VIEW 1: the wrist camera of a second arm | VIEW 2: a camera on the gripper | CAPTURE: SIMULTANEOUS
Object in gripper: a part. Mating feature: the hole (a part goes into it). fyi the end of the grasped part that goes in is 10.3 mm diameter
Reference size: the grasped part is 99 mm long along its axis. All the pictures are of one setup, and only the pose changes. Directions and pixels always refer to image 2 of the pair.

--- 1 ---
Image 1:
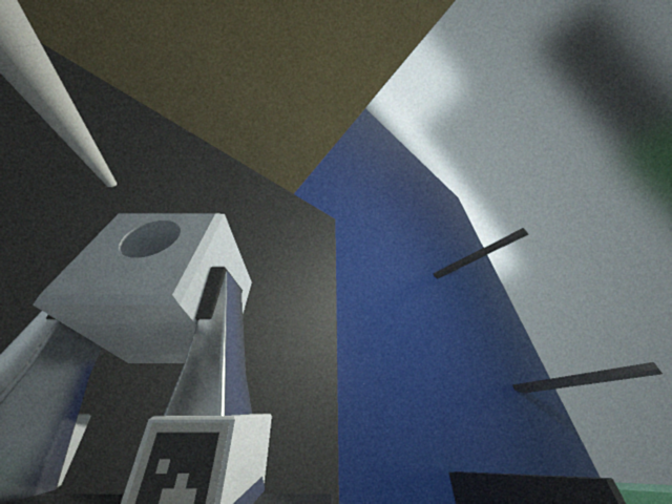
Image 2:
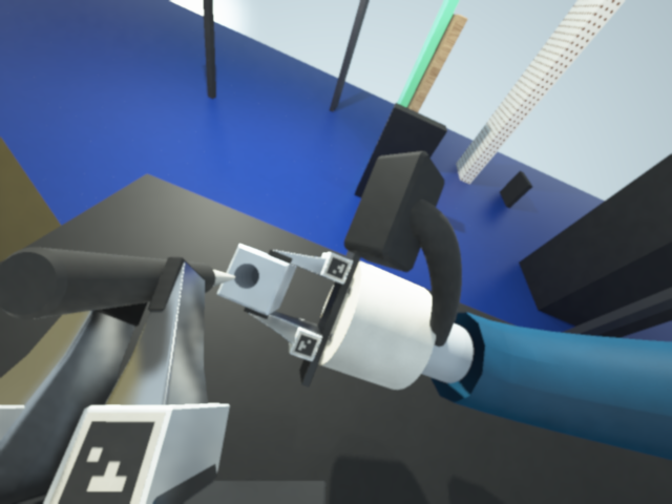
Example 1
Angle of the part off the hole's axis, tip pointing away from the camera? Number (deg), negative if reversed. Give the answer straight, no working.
0
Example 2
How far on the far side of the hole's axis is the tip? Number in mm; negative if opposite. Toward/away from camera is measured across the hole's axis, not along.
2.1
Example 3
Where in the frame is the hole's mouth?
(246, 276)
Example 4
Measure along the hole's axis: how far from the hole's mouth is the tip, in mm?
17.0 mm

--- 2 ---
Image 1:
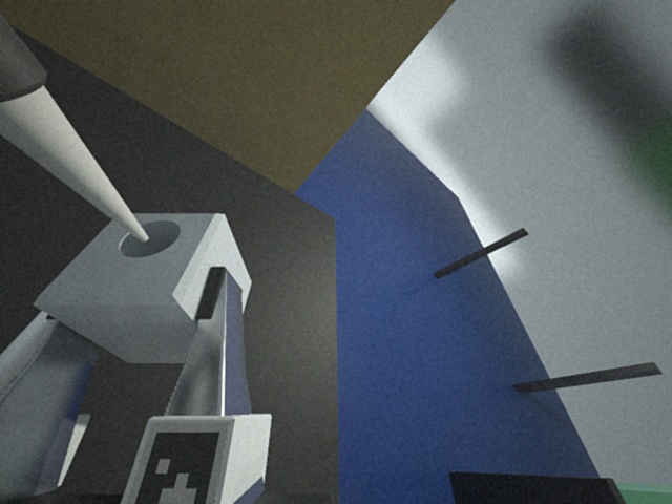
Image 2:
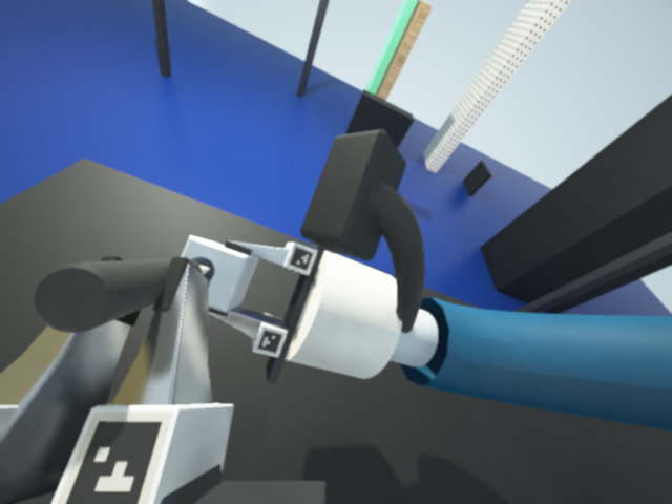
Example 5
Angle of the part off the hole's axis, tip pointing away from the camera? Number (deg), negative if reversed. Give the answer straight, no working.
7
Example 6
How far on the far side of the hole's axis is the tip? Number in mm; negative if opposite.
-5.6
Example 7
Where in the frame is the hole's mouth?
(200, 270)
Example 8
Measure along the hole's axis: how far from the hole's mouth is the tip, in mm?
4.1 mm
